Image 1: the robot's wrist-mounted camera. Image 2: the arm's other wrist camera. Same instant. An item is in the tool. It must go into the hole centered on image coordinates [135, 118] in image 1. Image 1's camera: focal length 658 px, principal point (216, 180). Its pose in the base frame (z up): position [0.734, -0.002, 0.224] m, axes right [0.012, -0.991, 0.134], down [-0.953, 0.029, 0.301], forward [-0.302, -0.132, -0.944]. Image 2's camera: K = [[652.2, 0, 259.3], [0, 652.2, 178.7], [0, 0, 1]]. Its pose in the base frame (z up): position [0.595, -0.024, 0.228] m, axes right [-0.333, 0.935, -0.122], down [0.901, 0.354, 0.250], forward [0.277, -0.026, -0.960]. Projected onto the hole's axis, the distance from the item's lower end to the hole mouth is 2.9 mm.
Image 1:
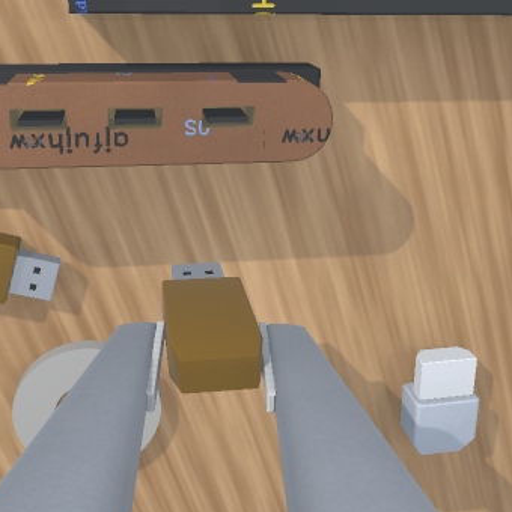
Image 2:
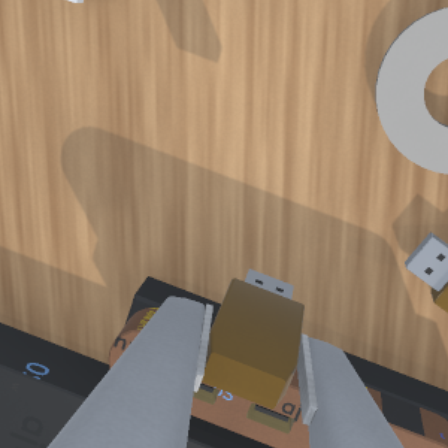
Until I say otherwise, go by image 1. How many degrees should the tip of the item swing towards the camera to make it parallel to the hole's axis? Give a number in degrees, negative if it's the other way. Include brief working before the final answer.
If it were straight, the item would be seen about 26° from end-on
It's seen about 26° from end-on
Its rear end leans 26 - 26 = 0°
So: 0
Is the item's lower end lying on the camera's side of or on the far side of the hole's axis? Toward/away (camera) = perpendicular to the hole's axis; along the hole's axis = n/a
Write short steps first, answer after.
Image 1: tip at (195, 271), hole at (135, 118)
Image 2: tip at (268, 284), hole at (270, 418)
Let g be the gap along the axis, d the offset away from image 1's camera, and s the offset to the right in image 1
s ≈ 7.3 mm
In image 1 it looks 38.6 mm out along the axis: 0.21 g + 0.97 d - 0.11 s = 38.6
In image 2 it looks -31.1 mm out along the axis: 0.58 g - 0.82 d - 0.02 s = -31.1
Solving: g = 3.1 mm, d = 39.9 mm
So: far side
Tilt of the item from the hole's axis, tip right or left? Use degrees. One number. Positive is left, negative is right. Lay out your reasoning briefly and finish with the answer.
Tip at (195, 271)
30 mm back along its center line: (210, 334)
If it were straight, that would be at (210, 334)
The difference has a component of 0.0 px left
At about 4.89 px/mm, that's 0.0 / 4.89 = 0.0 mm
Its rear end leans asin(0.0 / 30) = 0° that way
So: 0
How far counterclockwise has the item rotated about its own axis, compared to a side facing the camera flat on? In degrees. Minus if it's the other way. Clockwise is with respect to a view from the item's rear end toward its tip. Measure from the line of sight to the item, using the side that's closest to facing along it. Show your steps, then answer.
Across its tip, its midline runs from (171, 272) to (219, 270)
Square to the camera, that would run from (172, 277) to (219, 265)
So it's rolled about 12° clockwise
So: -12
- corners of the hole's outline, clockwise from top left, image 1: (107, 107), (162, 107), (162, 128), (108, 129)
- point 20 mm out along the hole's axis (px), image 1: (137, 139)
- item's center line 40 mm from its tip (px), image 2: (246, 368)
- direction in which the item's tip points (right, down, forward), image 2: [0.12, -0.25, 0.96]
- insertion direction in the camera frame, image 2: [0.12, -0.25, 0.96]
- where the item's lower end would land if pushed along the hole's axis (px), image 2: (270, 279)
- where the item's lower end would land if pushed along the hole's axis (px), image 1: (194, 266)
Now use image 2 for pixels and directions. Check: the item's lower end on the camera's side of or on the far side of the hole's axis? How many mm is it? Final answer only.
camera's side, 39.8 mm
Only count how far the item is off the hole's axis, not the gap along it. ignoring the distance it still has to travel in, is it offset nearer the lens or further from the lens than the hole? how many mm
nearer the lens, 39.8 mm
